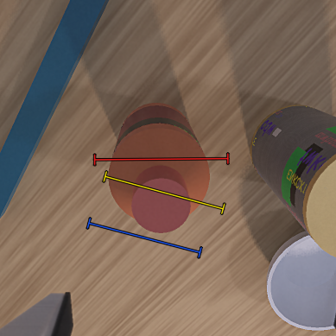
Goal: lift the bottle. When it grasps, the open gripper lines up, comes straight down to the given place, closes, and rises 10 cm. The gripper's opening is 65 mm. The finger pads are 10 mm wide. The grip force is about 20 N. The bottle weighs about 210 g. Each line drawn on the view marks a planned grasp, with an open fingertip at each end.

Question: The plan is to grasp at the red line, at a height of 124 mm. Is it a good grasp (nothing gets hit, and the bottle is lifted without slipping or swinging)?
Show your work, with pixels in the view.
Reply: Open fingertips: (94, 159) and (227, 158)
Way in: clear.
The fingers overlap it by 12 mm from their tips.
They only catch its edge, so the first finger pushes it aside.
Answer: No
